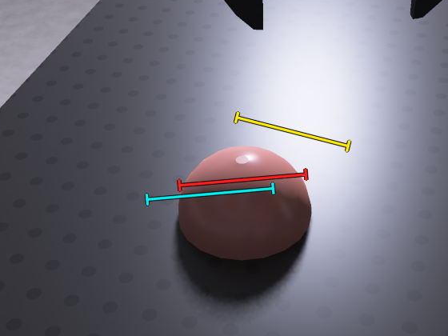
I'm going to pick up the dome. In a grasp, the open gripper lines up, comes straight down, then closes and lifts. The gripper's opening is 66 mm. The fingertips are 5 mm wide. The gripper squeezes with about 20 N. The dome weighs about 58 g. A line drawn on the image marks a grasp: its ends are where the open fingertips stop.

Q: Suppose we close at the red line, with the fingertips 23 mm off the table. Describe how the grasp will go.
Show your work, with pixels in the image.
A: Open fingertips: (179, 185) and (305, 174)
Way in: clear.
The fingers overlap it by 13 mm from their tips.
They meet a corner or a slope.
That's too steep for friction to hold.
Answer: It slips out of the fingers as they lift.
